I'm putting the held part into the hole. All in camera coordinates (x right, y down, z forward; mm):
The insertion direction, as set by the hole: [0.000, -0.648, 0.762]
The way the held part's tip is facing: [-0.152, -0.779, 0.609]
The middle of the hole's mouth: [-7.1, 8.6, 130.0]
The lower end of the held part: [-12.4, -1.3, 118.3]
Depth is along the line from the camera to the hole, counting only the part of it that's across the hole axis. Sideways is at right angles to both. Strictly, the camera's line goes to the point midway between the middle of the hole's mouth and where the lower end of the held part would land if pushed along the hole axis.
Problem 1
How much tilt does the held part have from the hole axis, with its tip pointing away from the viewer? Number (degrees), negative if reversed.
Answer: -11
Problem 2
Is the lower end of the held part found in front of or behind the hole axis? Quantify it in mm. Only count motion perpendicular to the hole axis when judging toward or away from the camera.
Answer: 14.4 mm in front
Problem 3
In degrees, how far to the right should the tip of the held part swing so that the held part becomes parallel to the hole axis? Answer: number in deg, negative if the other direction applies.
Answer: 10
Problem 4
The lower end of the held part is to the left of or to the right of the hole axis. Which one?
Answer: Left
